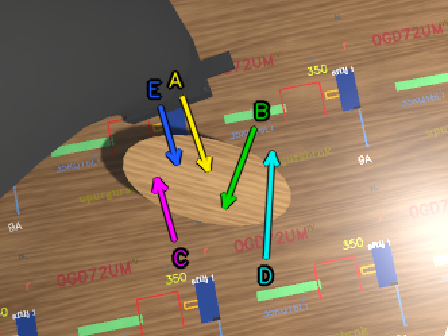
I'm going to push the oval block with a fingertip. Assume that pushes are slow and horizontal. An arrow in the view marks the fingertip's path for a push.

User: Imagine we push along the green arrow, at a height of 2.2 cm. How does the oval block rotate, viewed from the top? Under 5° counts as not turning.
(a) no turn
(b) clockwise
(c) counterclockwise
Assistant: b
